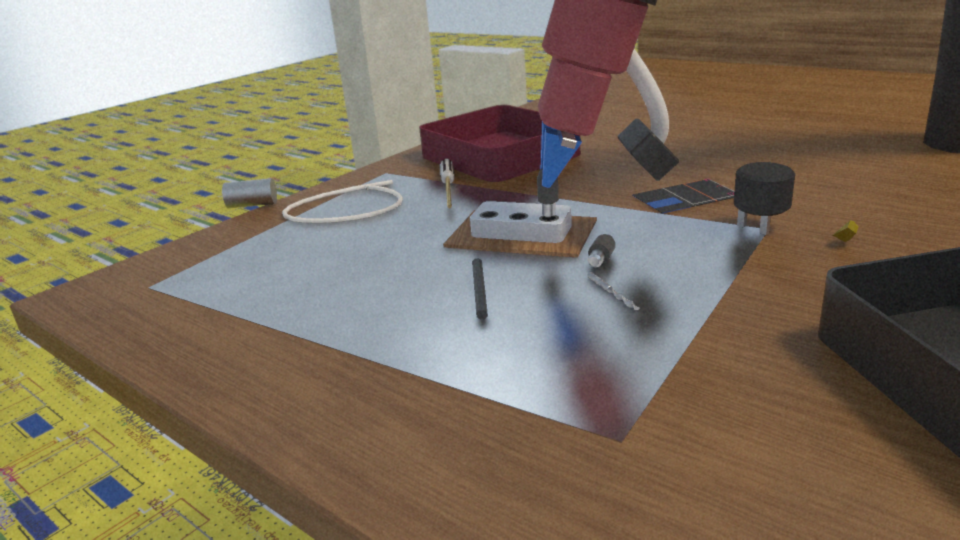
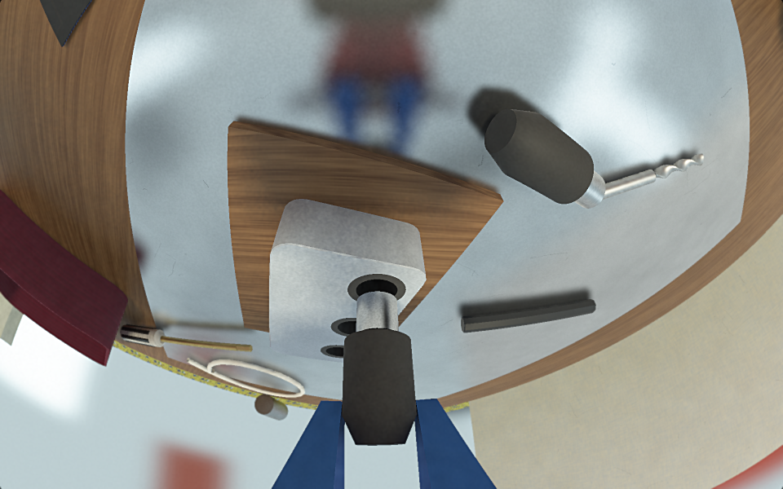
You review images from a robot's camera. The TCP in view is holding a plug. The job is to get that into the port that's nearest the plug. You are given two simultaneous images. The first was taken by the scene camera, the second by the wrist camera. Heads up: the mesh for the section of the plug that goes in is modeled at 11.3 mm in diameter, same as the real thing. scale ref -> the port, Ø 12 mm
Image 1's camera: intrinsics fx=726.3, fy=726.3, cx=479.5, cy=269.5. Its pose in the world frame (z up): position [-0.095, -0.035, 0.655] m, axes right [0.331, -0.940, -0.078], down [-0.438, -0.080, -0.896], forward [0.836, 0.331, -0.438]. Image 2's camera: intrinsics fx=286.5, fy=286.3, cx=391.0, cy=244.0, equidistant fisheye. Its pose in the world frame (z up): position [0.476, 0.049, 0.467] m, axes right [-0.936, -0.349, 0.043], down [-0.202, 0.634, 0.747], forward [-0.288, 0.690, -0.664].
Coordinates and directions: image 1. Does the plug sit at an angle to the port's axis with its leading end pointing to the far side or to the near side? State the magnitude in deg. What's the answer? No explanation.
0°

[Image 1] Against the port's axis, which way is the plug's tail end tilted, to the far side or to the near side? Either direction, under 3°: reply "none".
none

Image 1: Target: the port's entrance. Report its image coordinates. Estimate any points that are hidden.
(549, 218)

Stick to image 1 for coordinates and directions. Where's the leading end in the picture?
(548, 215)

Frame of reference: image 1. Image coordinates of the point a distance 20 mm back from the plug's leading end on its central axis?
(548, 193)

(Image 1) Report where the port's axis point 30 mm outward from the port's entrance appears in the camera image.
(547, 184)

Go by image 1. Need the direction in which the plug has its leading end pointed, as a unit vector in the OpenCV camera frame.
[0.08, 0.90, 0.44]

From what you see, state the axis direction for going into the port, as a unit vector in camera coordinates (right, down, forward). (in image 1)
[0.08, 0.90, 0.44]

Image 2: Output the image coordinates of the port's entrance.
(376, 290)

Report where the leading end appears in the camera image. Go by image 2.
(376, 297)

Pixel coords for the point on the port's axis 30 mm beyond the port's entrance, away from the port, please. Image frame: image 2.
(379, 394)

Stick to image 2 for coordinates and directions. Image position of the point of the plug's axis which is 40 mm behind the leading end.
(380, 443)

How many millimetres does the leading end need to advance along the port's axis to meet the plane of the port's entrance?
2.1 mm

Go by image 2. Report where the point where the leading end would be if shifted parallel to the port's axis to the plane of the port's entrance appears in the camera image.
(376, 290)

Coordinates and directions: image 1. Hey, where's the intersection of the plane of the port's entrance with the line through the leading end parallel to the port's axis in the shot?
(549, 218)
